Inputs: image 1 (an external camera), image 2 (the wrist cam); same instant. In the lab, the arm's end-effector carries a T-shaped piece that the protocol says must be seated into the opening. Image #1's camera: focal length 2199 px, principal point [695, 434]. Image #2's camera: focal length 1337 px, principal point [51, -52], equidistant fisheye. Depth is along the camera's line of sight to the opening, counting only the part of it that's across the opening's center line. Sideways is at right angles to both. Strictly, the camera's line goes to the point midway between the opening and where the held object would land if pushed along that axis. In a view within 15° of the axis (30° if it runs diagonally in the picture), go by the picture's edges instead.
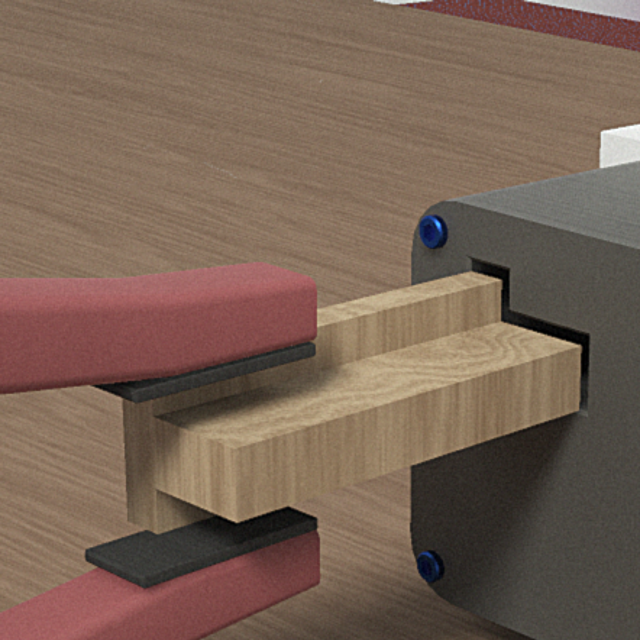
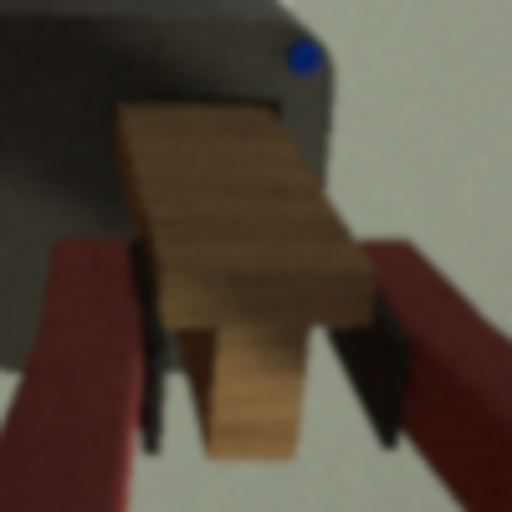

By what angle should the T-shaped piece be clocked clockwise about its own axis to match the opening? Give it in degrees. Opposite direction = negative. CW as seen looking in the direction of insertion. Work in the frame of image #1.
0
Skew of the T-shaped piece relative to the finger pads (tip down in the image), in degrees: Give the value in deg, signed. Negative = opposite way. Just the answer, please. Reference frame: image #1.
0
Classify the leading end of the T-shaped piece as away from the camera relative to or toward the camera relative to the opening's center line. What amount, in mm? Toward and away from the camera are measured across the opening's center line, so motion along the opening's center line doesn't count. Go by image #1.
away, 0.4 mm
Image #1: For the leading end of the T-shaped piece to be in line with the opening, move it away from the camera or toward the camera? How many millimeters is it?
toward, 0.4 mm
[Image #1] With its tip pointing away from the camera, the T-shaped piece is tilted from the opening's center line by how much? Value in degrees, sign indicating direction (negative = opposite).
0
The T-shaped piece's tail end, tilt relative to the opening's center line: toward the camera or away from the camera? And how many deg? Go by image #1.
0°
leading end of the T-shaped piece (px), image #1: [524, 360]
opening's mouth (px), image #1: [525, 355]
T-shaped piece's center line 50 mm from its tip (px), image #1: [263, 437]
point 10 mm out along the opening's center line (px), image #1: [478, 369]
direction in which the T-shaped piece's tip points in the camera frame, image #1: [0.64, -0.23, 0.73]
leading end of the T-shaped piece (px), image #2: [188, 177]
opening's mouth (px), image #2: [193, 177]
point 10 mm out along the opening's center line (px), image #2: [202, 200]
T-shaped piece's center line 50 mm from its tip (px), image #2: [241, 315]
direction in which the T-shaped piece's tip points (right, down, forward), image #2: [-0.02, -0.16, 0.99]
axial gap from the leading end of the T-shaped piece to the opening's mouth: 0.2 mm
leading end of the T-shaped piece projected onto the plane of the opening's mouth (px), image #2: [188, 177]
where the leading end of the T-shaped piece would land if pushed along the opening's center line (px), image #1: [524, 360]
